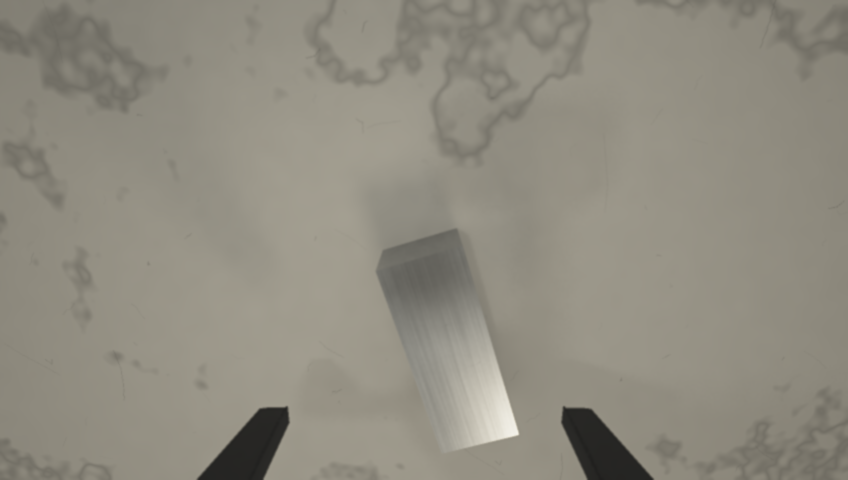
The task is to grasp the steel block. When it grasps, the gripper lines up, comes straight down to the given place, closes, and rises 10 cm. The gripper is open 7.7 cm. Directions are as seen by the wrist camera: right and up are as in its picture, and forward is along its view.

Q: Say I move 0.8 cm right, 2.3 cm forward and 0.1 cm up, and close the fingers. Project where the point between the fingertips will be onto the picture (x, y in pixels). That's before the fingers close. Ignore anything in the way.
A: (448, 382)

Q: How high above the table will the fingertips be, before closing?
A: 1.0 cm

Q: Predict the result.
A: It's held firmly, and lifts cleanly.
